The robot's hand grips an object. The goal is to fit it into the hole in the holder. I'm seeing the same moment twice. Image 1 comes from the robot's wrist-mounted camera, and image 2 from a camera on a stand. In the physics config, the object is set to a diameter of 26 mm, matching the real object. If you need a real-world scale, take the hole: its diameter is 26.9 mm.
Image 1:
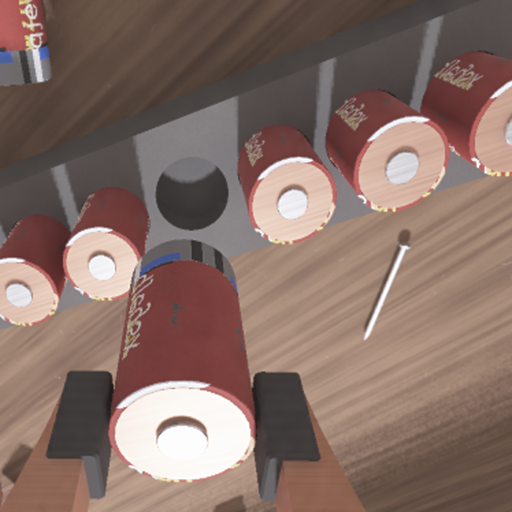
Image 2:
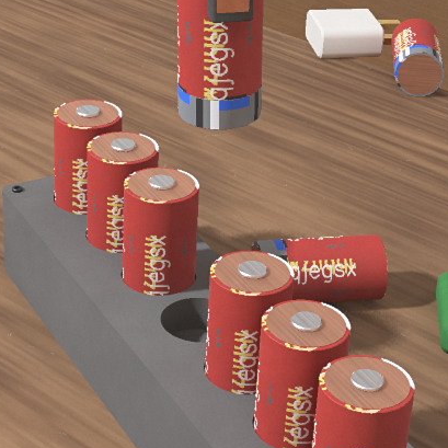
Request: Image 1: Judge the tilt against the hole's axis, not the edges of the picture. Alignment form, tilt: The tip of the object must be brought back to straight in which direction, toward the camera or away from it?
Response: The tip must be brought back 2° away from the camera.

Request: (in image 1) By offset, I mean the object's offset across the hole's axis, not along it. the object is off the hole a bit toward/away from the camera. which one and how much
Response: toward, 3.6 mm

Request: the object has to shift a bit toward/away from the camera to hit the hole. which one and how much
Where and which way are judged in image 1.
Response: away, 3.6 mm
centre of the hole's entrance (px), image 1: (191, 195)
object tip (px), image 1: (183, 287)
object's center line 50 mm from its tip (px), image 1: (182, 437)
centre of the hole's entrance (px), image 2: (199, 319)
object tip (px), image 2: (219, 112)
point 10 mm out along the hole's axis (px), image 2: (201, 294)
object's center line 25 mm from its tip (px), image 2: (220, 38)
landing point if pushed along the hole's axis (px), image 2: (208, 314)
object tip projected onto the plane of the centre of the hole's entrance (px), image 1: (184, 185)
